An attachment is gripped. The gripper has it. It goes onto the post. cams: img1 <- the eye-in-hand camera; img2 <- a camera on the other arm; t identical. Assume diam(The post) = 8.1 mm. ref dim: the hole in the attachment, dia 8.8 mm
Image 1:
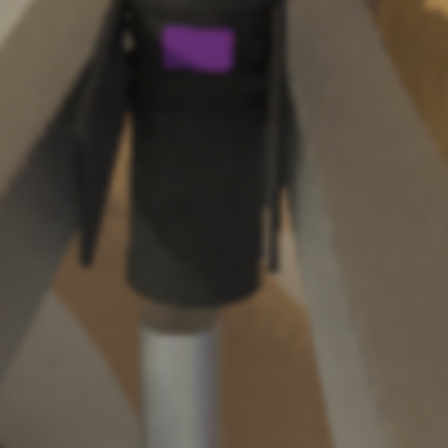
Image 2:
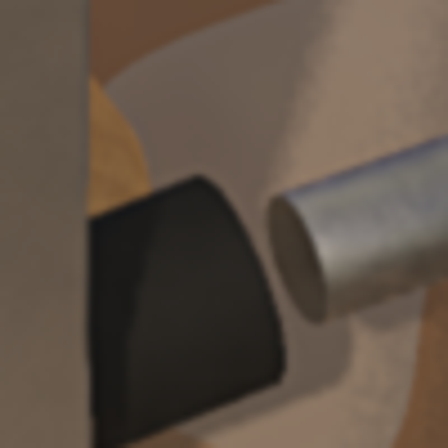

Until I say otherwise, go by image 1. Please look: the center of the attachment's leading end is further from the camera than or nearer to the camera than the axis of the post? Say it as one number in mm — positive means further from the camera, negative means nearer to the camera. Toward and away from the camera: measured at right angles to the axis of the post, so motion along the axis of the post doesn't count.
1
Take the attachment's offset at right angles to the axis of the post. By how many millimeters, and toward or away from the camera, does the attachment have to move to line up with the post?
1 mm toward the camera.
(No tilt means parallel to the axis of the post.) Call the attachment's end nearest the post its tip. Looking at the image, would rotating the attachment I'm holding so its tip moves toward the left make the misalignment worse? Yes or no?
Yes
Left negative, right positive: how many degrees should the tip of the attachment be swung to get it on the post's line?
2.5°
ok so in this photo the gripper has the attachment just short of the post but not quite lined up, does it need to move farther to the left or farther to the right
farther to the left
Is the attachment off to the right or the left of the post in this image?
The right
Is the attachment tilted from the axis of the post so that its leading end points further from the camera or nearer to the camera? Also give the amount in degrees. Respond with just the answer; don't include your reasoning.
4.6° nearer
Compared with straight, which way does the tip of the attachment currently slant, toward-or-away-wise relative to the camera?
Toward the camera
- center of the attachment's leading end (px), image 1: (193, 283)
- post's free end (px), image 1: (179, 316)
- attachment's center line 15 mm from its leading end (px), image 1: (198, 136)
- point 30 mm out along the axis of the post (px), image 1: (175, 26)
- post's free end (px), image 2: (297, 260)
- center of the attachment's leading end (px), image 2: (240, 278)
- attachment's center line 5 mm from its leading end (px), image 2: (164, 309)
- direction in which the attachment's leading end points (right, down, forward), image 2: [0.90, -0.39, 0.17]
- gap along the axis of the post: 3 mm
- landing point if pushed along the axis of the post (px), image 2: (287, 261)
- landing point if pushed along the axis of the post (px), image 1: (194, 312)
